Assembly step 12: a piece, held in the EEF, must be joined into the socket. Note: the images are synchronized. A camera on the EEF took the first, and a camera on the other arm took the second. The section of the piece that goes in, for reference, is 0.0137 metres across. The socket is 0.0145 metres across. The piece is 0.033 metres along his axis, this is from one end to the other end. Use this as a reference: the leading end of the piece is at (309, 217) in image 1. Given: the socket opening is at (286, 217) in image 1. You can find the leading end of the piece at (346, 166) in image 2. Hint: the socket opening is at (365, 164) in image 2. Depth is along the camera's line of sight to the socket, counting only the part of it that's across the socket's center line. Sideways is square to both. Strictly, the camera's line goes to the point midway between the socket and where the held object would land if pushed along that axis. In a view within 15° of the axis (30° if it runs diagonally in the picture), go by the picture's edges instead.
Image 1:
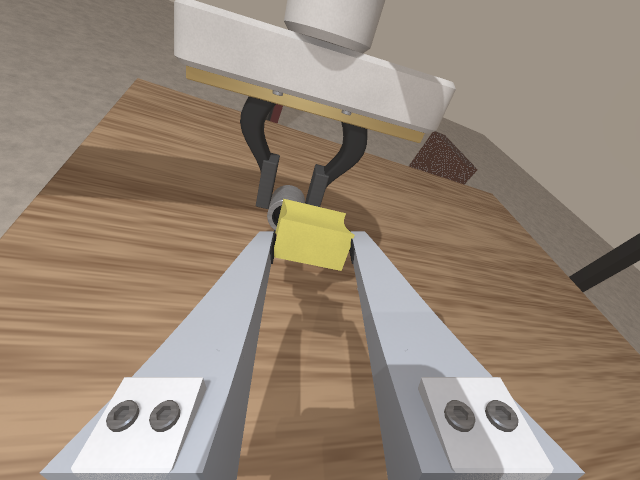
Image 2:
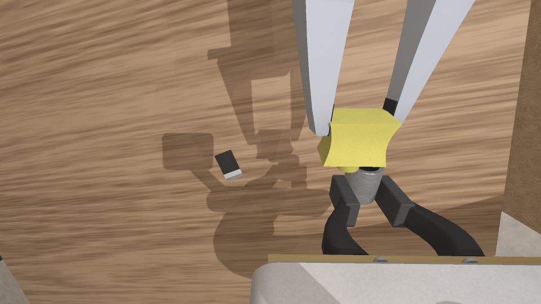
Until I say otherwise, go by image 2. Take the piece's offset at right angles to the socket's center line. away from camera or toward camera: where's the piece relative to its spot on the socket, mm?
toward camera, 8.8 mm
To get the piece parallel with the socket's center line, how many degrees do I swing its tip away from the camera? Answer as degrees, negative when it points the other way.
-3
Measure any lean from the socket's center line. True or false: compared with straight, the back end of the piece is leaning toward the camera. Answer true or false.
true
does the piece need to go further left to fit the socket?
no
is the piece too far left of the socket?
yes
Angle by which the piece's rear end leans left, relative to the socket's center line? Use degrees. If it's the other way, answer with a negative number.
-1
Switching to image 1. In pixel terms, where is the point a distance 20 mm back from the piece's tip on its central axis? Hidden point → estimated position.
(311, 233)
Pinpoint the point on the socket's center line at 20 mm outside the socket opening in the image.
(283, 235)
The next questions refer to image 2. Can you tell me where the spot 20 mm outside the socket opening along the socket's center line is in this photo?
(374, 134)
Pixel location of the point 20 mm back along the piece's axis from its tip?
(353, 137)
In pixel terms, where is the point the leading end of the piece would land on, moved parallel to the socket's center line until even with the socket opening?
(346, 166)
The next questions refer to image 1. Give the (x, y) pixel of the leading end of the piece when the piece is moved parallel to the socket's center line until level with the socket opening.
(309, 217)
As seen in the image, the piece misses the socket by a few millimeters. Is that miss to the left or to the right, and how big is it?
To the right, 13.3 mm
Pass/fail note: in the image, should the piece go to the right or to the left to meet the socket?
To the left
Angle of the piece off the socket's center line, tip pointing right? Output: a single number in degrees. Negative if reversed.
-1
